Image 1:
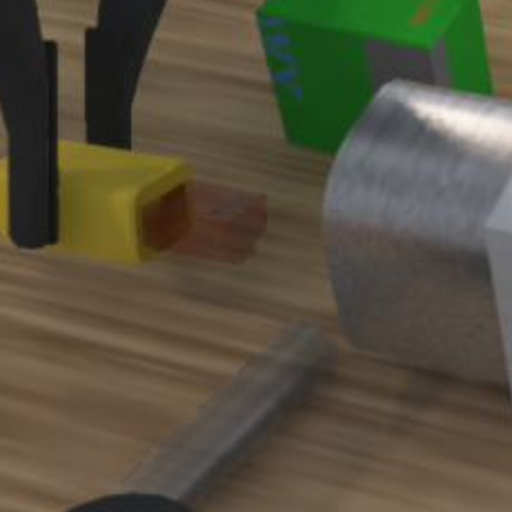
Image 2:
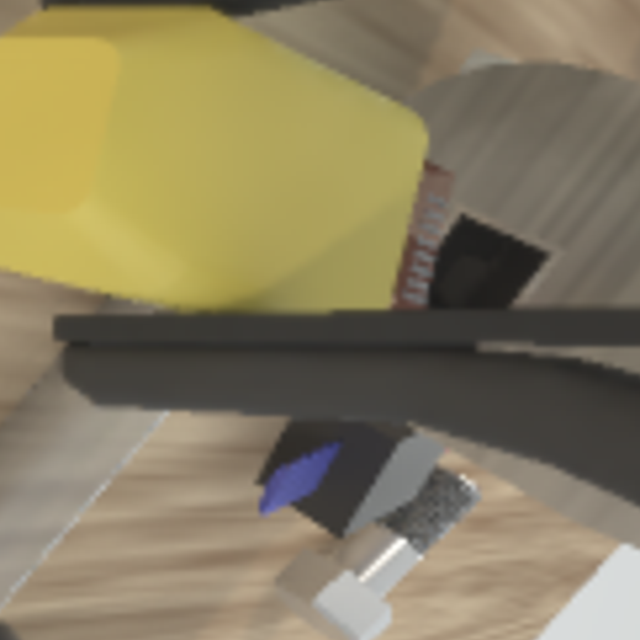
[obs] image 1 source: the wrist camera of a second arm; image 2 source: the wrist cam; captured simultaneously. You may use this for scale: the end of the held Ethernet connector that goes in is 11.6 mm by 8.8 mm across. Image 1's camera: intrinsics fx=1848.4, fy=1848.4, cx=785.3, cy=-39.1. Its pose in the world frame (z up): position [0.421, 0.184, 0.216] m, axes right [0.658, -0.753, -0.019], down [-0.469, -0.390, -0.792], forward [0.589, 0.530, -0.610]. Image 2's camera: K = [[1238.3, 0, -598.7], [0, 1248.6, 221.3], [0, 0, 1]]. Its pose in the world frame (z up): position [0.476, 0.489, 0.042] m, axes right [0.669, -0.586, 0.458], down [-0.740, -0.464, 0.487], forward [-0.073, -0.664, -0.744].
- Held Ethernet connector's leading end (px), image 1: (246, 227)
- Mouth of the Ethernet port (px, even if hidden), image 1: (377, 268)
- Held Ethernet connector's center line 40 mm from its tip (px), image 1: (33, 189)
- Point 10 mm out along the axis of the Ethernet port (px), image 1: (318, 255)
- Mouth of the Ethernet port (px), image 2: (459, 292)
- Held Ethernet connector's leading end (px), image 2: (384, 247)
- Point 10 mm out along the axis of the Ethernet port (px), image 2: (420, 283)
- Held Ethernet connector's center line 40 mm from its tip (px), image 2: (91, 144)
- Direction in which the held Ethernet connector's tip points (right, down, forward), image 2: [0.84, 0.16, 0.53]
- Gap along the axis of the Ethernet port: 23.5 mm
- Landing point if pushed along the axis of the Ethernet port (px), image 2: (482, 275)
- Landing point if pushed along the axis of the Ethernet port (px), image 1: (383, 256)

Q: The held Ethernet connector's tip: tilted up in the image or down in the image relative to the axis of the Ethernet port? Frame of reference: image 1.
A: Up

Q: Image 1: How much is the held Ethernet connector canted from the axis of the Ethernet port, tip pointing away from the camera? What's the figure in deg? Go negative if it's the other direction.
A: -3.5

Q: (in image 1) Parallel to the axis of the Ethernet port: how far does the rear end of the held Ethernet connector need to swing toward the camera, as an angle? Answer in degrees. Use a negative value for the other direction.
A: 3.5

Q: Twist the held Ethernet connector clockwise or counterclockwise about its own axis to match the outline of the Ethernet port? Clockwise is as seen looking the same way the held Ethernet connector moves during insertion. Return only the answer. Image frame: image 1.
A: Clockwise

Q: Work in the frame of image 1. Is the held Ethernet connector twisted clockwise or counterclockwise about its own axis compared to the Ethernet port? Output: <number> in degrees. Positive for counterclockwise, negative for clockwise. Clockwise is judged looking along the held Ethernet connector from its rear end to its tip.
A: 20.9
